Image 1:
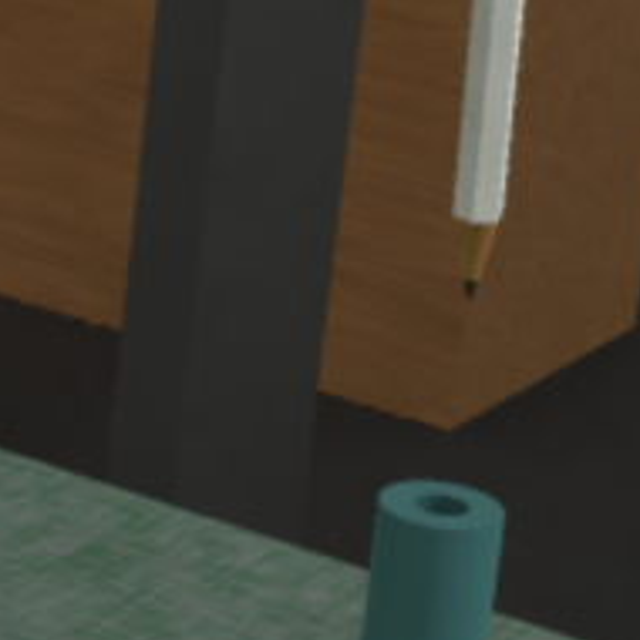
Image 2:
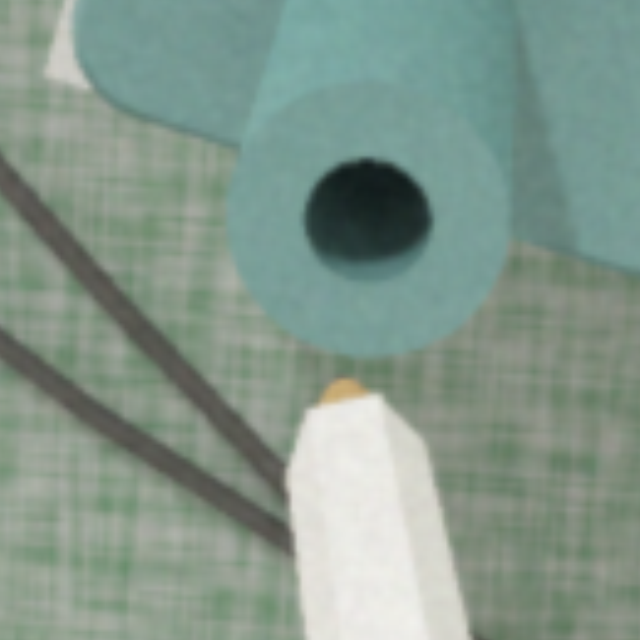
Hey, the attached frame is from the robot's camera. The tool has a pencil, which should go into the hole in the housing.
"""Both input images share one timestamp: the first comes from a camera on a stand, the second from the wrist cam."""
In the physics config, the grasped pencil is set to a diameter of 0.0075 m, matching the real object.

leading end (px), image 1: [469, 298]
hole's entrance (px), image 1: [441, 505]
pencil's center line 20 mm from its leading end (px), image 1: [481, 173]
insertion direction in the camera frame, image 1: [-0.09, 0.96, 0.26]
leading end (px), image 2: [341, 379]
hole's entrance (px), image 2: [368, 221]
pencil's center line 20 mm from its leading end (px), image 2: [363, 500]
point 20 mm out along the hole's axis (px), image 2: [353, 312]
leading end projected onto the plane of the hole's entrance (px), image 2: [368, 221]
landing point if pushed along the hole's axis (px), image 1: [441, 505]
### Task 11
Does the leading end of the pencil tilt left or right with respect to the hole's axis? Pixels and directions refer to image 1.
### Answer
right
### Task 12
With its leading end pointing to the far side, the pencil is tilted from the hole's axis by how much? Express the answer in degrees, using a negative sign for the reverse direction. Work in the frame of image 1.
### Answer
6
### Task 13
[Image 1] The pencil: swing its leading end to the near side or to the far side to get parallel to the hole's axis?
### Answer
near side
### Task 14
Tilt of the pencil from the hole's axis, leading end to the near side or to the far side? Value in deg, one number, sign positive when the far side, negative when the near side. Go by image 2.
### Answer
1
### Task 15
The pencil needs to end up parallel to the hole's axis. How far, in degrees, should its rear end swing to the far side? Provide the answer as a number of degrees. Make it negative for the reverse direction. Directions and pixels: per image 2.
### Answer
1
